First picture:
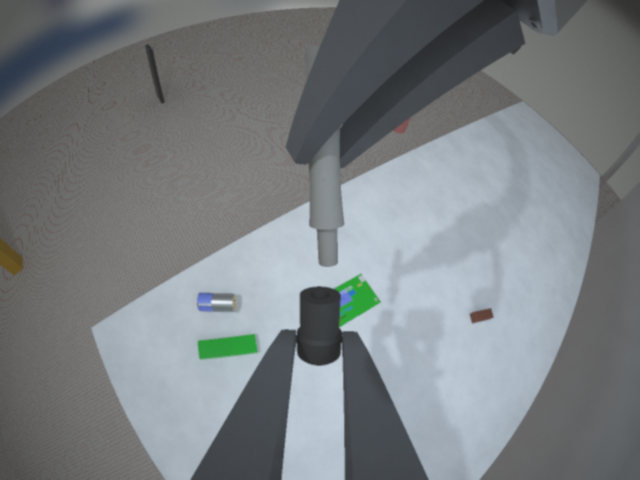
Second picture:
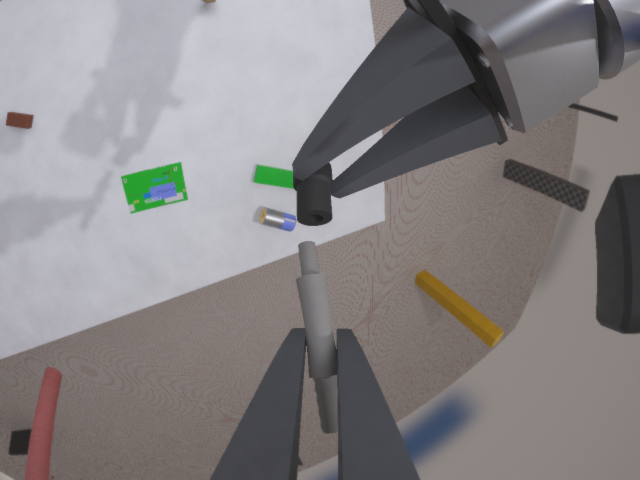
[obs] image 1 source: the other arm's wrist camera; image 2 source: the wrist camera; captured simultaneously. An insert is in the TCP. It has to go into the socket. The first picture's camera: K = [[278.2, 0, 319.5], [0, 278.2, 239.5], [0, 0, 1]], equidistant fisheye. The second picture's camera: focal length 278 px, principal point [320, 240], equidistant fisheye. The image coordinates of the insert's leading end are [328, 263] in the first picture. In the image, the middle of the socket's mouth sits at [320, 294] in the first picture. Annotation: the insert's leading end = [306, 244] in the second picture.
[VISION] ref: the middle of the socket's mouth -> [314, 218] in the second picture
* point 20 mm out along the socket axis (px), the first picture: [321, 245]
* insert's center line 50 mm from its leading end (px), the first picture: [322, 127]
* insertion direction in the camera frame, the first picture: [-0.02, 0.97, 0.26]
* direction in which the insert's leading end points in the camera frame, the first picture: [0.05, 0.95, 0.32]
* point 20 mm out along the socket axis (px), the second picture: [316, 260]
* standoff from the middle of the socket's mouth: 12.2 mm
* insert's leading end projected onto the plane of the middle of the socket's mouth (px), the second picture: [305, 219]
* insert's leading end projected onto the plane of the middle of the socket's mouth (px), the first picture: [327, 291]

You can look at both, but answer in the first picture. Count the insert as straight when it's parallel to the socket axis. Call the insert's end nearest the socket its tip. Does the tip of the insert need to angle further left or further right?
Further left

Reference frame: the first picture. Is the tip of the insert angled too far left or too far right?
Too far right

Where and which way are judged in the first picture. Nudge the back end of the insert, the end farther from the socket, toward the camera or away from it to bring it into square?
Away from it

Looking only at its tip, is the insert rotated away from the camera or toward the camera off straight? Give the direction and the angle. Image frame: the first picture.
Away from the camera, 4°

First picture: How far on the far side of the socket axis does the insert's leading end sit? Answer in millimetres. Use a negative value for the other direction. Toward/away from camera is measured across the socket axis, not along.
2.9

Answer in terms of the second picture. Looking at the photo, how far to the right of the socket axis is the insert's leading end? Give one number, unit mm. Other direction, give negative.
-4.0

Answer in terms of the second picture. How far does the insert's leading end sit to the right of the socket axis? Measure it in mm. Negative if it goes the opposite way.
-4.0
